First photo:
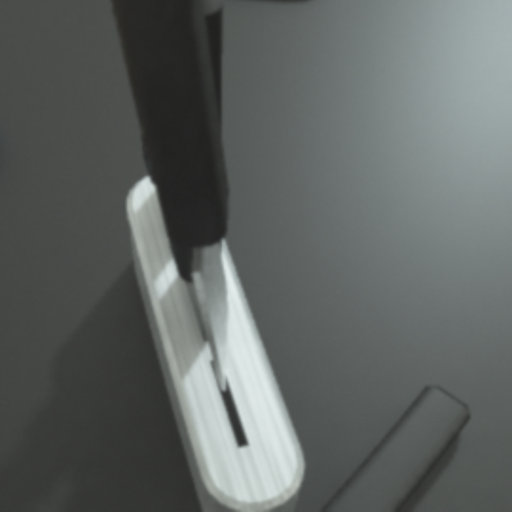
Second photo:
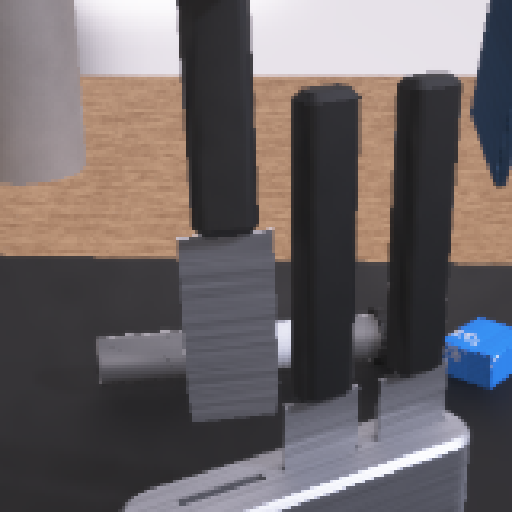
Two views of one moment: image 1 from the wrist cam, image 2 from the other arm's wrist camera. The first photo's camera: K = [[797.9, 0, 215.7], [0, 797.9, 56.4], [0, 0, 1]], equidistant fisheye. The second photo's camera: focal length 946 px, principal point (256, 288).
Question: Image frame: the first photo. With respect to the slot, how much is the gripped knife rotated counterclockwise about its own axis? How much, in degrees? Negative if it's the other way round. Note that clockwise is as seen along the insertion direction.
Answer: -18
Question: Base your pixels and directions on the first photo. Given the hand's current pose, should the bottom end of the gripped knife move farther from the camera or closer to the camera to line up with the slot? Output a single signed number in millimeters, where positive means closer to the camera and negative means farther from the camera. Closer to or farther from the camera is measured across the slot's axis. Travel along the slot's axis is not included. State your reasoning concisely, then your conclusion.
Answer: The first photo: tip at (225, 347), slot at (228, 402)
The second photo: tip at (235, 417), slot at (222, 489)
Let g be the gap along the axis, d the offset away from the first photo's camera, and s the offset to the right in the first photo
s ≈ -1.0 mm
In the first photo it looks 11.3 mm out along the axis: 0.42 g + 0.91 d + 0.01 s = 11.3
In the second photo it looks 16.2 mm out along the axis: 0.82 g + 0.08 d - 0.57 s = 16.2
Solving: g = 18.7 mm, d = 3.8 mm
Answer: +3.8
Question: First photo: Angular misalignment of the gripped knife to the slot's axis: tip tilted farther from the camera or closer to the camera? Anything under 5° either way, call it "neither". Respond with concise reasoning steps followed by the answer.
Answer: If it were straight, the gripped knife would be seen about 29° from end-on
It's seen about 29° from end-on
Its upper end leans 29 - 29 = 0°
Answer: neither
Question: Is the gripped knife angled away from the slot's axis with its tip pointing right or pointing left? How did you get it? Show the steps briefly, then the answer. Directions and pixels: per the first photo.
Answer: Tip at (225, 347)
50 mm back along its center line: (195, 194)
If it were straight, that would be at (227, 191)
The difference has a component of 32.5 px left
At about 6.47 px/mm, that's 32.5 / 6.47 = 5.0 mm
Its upper end leans asin(5.0 / 50) = 6° that way, so its tip points right
Answer: Right
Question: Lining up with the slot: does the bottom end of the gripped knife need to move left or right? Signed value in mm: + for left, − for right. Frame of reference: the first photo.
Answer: -1.0
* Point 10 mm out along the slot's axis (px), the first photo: (229, 382)
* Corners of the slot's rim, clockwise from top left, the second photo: (176, 500), (261, 473), (266, 478), (181, 506)
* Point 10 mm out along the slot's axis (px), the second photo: (220, 453)
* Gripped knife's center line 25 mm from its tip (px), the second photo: (229, 316)
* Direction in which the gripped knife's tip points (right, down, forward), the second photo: [0.04, 0.95, 0.30]
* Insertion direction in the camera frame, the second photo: [0.01, 0.92, 0.39]
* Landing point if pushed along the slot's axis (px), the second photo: (236, 485)
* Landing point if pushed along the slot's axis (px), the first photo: (224, 387)
